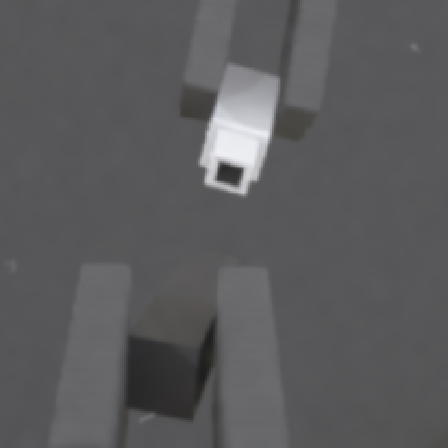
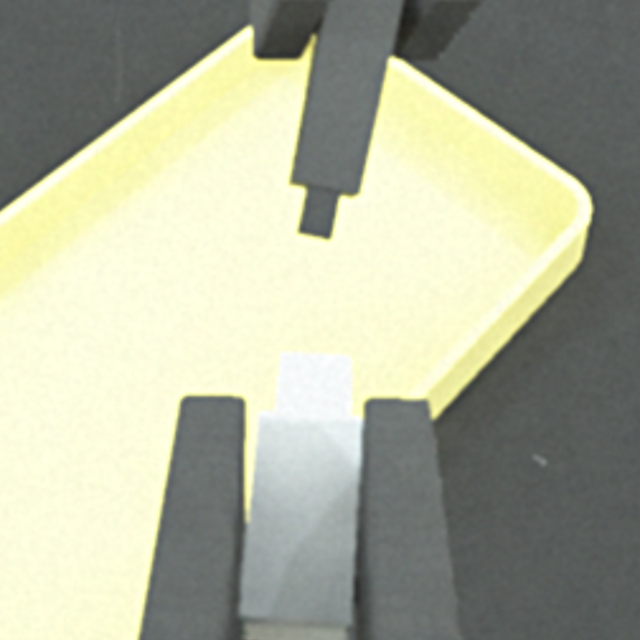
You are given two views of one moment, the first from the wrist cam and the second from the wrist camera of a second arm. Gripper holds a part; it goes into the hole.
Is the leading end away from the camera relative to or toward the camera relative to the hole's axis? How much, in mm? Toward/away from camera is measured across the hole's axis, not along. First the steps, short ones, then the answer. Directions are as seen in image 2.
Image 2: leading end at (313, 237), hole at (317, 364)
Image 1: leading end at (218, 266), hole at (229, 174)
Let g be the gap along the axis, d the offset away from image 2's camera, and s the offset to the right in image 2
s ≈ -1.4 mm
In image 2 it looks 12.9 mm out along the axis: 0.95 g - 0.32 d = 12.9
In image 1 it looks 13.1 mm out along the axis: 0.62 g + 0.79 d = 13.1
Solving: g = 15.2 mm, d = 4.7 mm
=> away, 4.7 mm

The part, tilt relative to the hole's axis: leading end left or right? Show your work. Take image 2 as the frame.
Leading end at (313, 237)
20 mm back along its center line: (349, 56)
If it were straight, that would be at (327, 74)
The difference has a component of 21.2 px right
At about 8.79 px/mm, that's 21.2 / 8.79 = 2.4 mm
Its back end leans asin(2.4 / 20) = 7° that way, so its leading end points left
=> left

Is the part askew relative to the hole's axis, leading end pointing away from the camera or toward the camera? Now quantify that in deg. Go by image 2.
away, 20°

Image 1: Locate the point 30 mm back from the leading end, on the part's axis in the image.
(168, 360)

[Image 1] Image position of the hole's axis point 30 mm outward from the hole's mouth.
(198, 316)

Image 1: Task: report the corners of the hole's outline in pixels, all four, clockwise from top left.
(219, 160), (244, 168), (238, 188), (213, 180)

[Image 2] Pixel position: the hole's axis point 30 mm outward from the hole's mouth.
(337, 95)

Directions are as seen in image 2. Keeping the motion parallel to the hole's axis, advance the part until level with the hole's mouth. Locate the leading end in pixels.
(302, 379)

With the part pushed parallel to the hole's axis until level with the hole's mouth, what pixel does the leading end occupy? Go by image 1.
(232, 200)

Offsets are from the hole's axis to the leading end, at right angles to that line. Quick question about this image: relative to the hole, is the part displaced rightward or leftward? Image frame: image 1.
It's displaced rightward.

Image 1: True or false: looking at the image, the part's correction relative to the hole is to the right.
False
